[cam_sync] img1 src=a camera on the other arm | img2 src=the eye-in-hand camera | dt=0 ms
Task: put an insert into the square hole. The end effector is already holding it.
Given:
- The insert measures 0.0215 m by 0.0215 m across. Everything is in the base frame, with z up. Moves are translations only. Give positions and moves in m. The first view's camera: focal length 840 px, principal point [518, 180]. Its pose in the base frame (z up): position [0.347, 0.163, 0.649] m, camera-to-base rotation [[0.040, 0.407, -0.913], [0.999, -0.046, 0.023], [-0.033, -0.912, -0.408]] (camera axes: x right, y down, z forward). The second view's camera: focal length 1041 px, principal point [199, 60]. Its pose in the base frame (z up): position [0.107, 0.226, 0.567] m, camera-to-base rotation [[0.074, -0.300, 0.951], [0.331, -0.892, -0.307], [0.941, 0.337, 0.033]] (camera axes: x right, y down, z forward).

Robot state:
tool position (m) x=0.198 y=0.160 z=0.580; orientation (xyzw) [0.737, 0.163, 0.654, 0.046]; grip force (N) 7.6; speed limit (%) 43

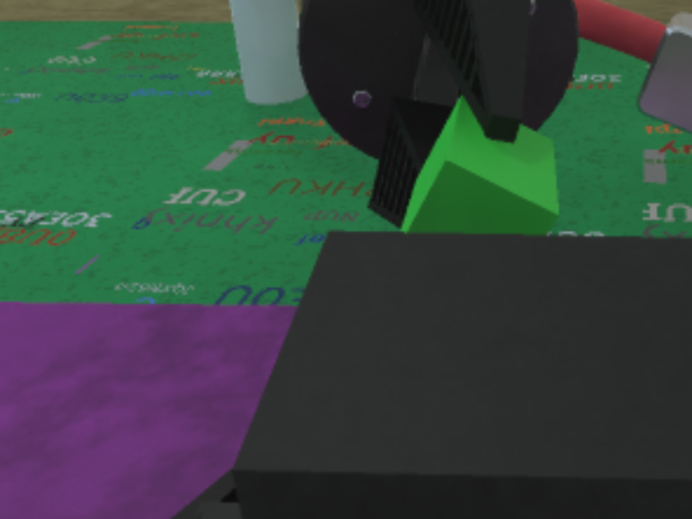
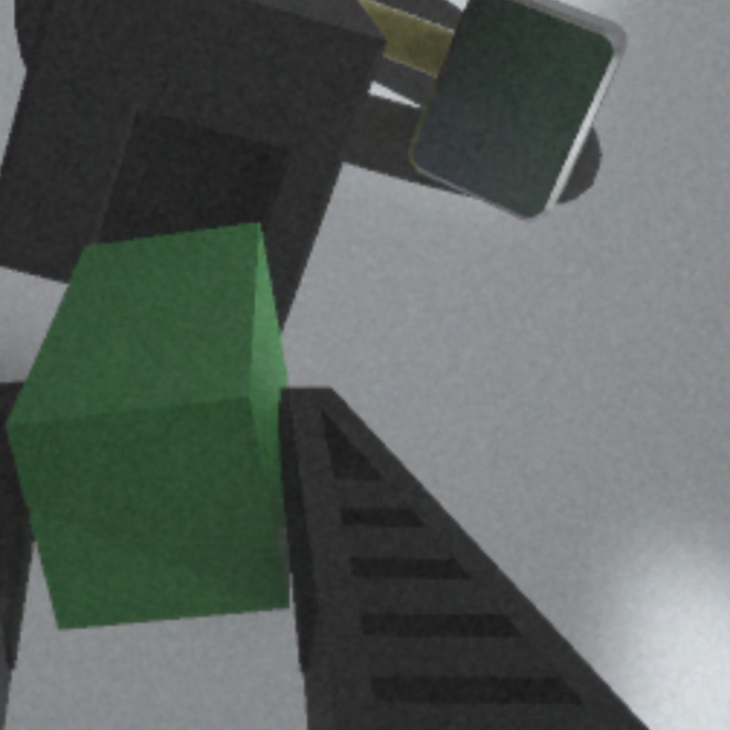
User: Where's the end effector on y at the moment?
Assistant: 0.160 m
